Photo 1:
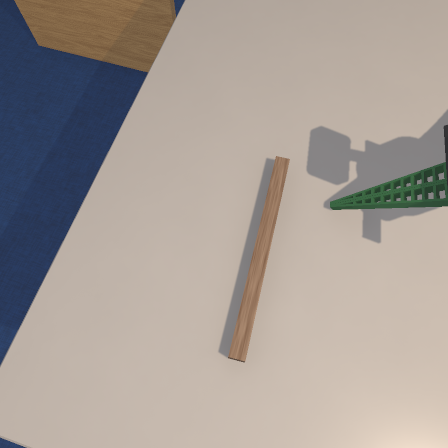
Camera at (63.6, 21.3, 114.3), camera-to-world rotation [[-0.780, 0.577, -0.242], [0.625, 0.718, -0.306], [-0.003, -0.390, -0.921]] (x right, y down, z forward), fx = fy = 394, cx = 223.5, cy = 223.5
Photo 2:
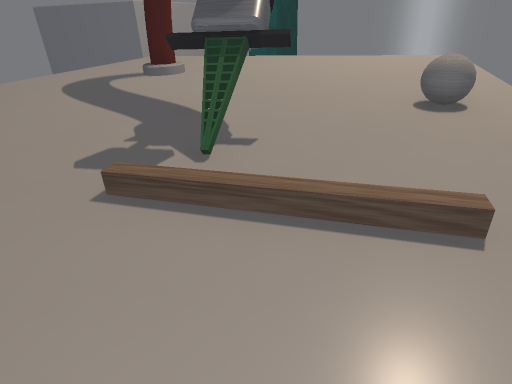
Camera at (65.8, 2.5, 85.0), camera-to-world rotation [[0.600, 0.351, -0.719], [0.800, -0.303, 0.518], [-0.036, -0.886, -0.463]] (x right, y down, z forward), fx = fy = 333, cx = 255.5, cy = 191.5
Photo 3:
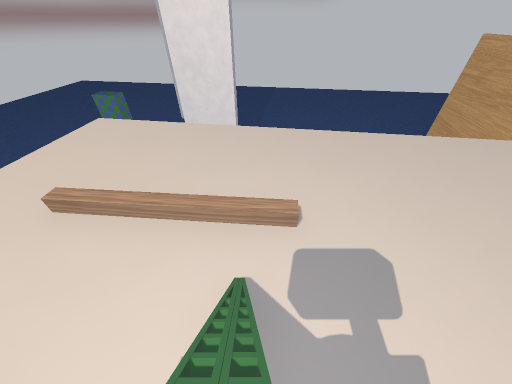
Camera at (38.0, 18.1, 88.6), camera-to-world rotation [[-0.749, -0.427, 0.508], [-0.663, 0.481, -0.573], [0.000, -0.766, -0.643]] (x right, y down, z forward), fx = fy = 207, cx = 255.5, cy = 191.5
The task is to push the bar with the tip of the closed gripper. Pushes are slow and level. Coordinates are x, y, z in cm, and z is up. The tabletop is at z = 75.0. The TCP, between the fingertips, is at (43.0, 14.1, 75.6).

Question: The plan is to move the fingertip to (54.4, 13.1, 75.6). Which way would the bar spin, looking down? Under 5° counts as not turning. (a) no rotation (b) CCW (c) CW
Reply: a

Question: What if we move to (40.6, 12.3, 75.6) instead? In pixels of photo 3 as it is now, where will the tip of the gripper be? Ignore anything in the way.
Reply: (286, 287)
